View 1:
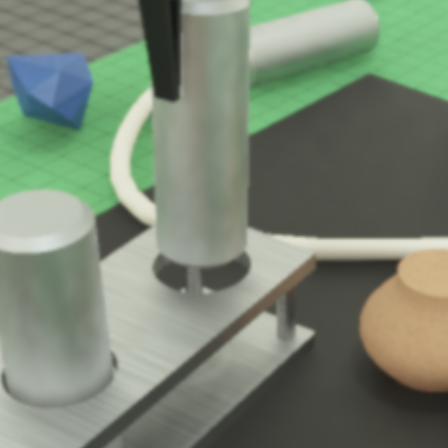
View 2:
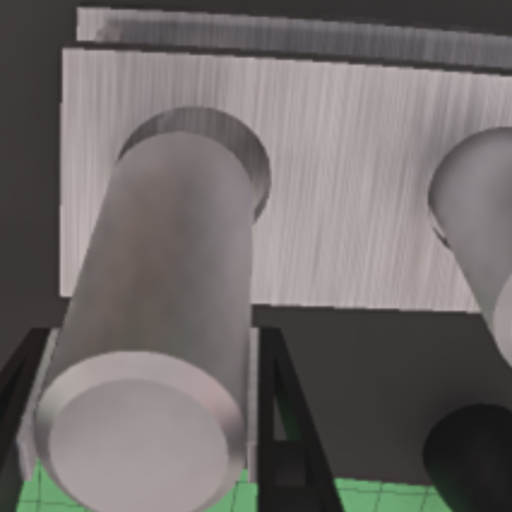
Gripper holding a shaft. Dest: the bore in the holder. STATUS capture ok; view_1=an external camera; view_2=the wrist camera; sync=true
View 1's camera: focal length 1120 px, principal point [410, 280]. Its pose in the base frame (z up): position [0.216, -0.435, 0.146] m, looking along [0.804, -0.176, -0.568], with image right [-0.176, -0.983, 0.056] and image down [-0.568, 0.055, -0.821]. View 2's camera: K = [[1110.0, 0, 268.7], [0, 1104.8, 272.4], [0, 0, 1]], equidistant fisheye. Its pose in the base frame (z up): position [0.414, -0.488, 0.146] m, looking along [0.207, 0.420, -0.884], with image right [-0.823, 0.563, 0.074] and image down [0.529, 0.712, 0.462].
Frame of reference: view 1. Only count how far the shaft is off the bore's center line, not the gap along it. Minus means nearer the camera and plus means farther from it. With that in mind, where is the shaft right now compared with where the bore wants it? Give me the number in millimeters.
+2.2 mm
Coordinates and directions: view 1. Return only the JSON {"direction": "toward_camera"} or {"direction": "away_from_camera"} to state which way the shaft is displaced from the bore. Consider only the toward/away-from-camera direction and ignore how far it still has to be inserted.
{"direction": "away_from_camera"}
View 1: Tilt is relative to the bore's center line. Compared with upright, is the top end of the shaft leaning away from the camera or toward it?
away
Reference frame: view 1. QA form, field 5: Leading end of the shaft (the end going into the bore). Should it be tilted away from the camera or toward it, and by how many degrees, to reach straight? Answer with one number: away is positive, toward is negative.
3°
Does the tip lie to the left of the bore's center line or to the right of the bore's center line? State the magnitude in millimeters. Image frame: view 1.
Right, 0.2 mm
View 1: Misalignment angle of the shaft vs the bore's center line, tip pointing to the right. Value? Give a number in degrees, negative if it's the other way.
-2
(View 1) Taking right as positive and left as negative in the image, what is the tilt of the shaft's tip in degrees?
-2°
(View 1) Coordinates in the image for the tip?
[202, 249]
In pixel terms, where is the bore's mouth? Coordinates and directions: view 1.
[202, 264]
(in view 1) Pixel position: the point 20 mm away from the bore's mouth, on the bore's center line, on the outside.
[197, 195]
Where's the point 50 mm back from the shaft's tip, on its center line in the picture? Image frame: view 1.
[200, 57]
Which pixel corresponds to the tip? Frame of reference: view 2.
[180, 195]
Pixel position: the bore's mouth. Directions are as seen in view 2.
[193, 180]
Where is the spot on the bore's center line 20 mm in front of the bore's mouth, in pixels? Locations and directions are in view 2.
[195, 236]
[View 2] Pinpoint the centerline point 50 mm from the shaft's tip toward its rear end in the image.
[151, 371]
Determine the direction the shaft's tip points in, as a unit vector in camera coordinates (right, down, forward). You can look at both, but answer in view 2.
[0.00, -0.46, 0.89]
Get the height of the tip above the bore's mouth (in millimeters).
3.2 mm
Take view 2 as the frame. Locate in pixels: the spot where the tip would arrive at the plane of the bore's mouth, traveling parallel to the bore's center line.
[180, 187]
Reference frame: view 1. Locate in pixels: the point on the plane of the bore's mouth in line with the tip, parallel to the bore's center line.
[202, 260]
